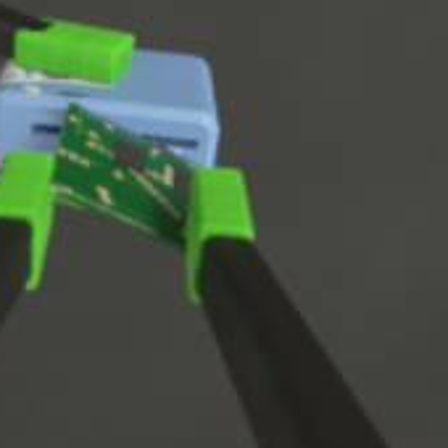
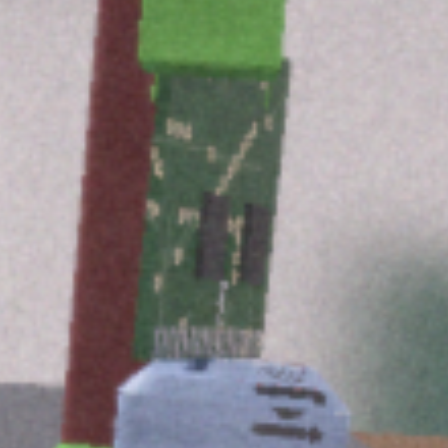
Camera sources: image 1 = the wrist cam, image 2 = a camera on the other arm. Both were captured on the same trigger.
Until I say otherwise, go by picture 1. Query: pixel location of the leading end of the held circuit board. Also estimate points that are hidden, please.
(143, 139)
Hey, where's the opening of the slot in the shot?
(114, 136)
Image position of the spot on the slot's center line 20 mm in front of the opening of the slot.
(110, 174)
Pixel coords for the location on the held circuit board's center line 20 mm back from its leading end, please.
(141, 178)
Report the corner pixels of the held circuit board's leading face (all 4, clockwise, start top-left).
(70, 100), (216, 172), (213, 178), (67, 106)
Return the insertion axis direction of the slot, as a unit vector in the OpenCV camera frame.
[0.02, -0.51, 0.86]
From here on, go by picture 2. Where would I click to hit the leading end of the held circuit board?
(202, 359)
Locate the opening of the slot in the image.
(199, 362)
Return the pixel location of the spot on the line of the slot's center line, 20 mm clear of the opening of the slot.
(216, 198)
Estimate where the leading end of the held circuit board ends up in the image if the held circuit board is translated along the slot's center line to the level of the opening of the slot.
(202, 360)
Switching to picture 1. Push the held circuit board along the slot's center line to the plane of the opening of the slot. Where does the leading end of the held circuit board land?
(143, 139)
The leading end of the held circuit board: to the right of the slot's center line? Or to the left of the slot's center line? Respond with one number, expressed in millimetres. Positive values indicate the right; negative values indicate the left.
6
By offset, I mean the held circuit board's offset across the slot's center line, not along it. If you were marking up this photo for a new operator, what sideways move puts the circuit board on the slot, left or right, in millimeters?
Left, 6 mm
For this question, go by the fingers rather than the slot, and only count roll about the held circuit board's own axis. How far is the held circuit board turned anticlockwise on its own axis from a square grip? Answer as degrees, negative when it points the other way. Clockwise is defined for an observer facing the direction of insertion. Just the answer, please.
-23
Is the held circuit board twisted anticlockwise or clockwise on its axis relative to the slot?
clockwise
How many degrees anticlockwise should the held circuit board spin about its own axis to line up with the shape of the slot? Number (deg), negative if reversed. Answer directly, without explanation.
22
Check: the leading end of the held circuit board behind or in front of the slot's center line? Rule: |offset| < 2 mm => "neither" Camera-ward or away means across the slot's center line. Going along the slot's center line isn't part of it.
neither
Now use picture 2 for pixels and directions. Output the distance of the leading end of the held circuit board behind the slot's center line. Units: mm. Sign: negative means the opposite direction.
6
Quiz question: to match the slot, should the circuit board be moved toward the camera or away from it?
Toward it
